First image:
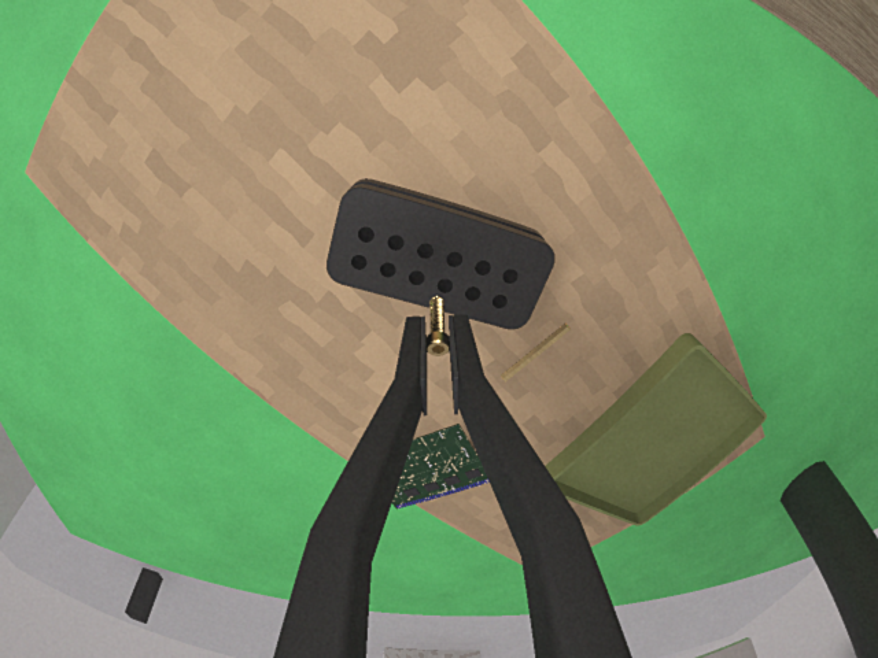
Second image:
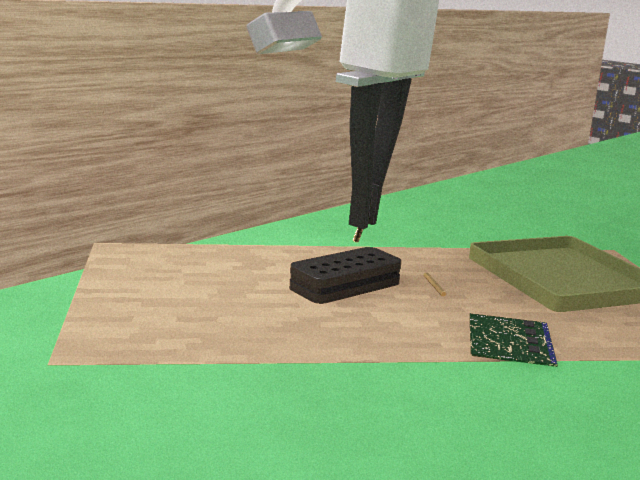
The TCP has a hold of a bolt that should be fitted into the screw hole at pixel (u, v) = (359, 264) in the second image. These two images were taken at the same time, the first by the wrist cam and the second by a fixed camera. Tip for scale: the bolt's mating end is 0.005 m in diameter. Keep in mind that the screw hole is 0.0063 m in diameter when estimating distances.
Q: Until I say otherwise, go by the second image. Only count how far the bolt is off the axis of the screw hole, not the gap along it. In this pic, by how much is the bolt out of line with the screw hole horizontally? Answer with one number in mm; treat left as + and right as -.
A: +4 mm
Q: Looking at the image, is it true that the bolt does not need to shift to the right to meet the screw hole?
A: No
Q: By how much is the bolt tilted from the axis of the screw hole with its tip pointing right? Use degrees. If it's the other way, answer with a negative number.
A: -14.8
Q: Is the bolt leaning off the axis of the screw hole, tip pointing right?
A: no
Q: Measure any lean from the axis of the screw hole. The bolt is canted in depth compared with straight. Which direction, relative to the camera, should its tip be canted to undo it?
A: Toward the camera
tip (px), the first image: (436, 301)
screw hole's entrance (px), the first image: (445, 285)
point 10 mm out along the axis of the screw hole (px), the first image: (446, 296)
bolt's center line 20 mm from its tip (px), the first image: (438, 344)
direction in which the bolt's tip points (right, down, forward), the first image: [-0.02, -0.73, 0.68]
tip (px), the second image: (355, 240)
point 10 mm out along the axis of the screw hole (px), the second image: (360, 252)
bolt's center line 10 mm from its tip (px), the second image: (360, 229)
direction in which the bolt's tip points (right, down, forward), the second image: [-0.30, 0.84, 0.45]
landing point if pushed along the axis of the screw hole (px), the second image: (353, 264)
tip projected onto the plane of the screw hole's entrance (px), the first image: (435, 280)
